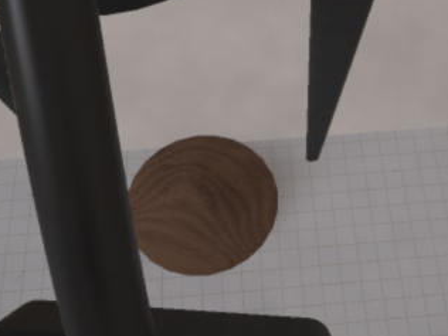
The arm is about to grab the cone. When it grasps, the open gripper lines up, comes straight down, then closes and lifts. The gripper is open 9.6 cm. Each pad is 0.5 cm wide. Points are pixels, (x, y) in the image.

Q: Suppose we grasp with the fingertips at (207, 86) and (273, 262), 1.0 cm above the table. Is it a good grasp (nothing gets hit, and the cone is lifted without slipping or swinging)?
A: No.
